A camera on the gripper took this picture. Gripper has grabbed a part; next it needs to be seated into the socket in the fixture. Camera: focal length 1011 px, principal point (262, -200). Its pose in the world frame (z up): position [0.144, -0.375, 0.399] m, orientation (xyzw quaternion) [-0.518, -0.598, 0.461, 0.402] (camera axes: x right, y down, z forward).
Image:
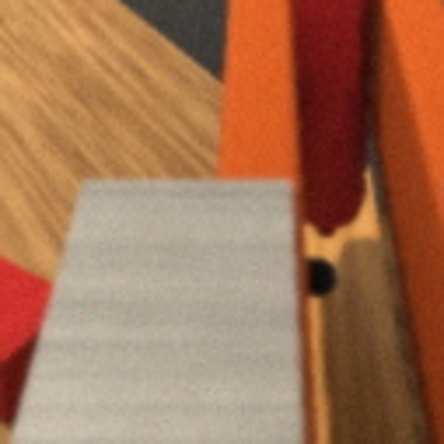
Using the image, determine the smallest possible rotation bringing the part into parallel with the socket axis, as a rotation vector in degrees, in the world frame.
[0, 2, 0]
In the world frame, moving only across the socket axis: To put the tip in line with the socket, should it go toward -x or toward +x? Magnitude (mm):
3.3 mm +x
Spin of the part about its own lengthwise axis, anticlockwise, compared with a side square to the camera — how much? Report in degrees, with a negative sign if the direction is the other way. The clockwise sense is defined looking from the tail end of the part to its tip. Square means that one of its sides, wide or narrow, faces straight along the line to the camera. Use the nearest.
-11.8
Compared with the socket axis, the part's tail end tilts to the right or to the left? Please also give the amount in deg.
0.5° right
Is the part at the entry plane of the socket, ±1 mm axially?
no
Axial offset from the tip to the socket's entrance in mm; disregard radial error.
4.8 mm
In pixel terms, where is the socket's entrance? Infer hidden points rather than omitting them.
(314, 276)
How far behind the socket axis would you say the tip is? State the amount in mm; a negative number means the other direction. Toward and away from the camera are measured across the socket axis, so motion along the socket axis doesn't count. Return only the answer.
3.2
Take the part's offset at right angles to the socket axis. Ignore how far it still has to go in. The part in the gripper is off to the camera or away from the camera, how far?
Away from the camera, 3.2 mm.
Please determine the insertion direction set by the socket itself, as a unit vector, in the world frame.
[0.00, 0.00, -1.00]
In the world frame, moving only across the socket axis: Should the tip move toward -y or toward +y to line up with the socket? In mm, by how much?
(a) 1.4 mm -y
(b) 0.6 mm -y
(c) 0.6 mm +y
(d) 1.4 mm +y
a
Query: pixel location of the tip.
(327, 229)
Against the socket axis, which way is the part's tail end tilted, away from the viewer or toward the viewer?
away
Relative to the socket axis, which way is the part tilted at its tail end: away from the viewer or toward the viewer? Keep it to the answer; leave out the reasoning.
away
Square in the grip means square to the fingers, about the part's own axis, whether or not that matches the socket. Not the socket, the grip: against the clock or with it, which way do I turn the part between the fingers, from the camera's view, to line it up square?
against
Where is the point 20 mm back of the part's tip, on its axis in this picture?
(331, 93)
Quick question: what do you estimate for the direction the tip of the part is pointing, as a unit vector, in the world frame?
[0.04, -0.01, -1.00]
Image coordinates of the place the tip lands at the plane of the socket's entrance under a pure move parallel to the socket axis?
(326, 260)
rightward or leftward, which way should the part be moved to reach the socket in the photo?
leftward
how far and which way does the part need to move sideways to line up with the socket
1.6 mm left
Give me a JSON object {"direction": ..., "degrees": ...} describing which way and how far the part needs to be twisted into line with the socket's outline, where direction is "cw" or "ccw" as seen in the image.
{"direction": "ccw", "degrees": 16.5}
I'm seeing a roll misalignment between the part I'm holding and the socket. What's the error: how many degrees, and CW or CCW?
16.5° CW
